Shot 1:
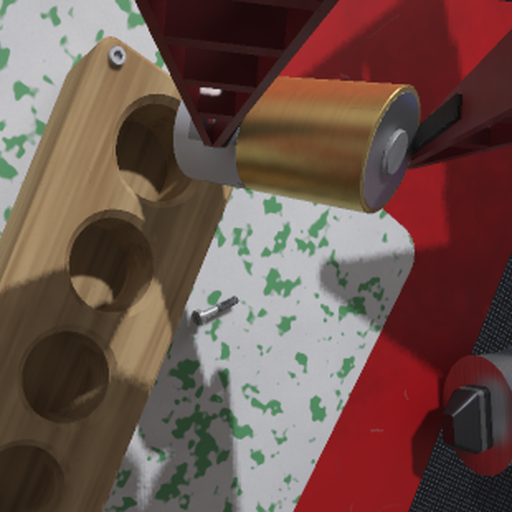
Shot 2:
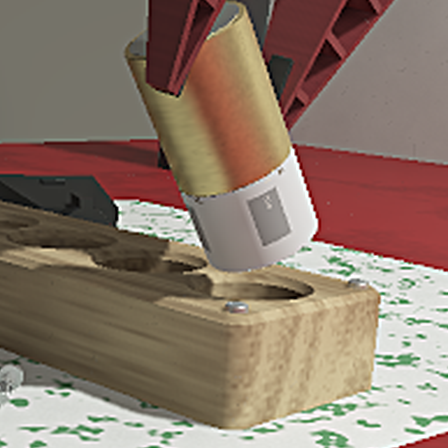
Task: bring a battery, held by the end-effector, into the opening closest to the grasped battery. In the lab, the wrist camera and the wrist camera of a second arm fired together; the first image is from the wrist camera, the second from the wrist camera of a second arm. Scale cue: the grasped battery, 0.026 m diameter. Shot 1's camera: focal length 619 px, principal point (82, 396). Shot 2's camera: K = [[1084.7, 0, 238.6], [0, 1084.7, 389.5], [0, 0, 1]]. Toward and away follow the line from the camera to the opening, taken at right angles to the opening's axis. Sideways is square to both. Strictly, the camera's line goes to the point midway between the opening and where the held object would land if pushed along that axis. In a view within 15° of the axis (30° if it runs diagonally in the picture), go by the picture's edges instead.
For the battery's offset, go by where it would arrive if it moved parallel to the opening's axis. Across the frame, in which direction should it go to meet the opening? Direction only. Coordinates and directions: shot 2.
left

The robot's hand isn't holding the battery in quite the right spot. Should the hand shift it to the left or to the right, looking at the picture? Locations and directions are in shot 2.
It should shift it to the left.

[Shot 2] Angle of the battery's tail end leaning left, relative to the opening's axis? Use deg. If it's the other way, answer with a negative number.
21.9

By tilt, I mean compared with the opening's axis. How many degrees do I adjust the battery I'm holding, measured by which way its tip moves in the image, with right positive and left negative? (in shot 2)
-21.9°

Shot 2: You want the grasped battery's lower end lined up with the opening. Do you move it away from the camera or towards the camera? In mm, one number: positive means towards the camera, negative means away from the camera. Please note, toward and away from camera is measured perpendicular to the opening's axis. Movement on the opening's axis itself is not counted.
-7.0

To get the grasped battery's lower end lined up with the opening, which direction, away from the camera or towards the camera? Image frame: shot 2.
away

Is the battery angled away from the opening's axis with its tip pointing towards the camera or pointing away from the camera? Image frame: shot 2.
away

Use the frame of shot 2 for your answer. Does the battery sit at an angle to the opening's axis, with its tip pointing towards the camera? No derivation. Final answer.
no
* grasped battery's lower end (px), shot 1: (203, 127)
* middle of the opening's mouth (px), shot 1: (161, 151)
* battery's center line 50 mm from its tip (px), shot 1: (391, 152)
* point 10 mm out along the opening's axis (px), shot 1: (179, 143)
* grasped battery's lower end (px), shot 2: (262, 241)
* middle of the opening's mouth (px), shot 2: (249, 285)
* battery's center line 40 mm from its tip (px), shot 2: (201, 75)
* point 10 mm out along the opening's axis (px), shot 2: (252, 243)
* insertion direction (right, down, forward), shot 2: [-0.06, 0.95, 0.30]
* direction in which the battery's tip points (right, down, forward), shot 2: [0.33, 0.77, 0.54]
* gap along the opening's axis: 11.9 mm
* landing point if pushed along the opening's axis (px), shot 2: (259, 293)
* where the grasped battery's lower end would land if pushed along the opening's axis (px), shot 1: (180, 137)
